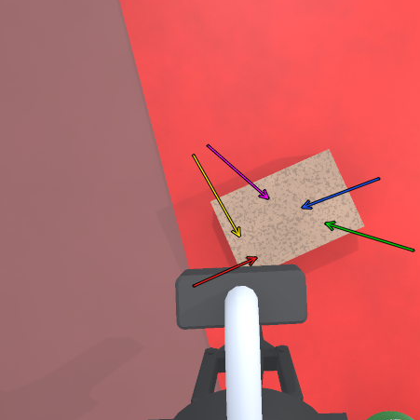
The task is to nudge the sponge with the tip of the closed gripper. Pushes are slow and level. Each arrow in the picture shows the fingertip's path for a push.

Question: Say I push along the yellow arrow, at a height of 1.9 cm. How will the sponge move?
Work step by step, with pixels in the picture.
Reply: The push goes from [193, 155] to [239, 235].
In the picture, it goes mostly down.
The center of mass is at [286, 213].
The push's line passes left of the center of mass.
Pushing down, left of the center of mass, turns it counterclockwise.
Answer: It slides, and turns counterclockwise by about 35° (seen from above).
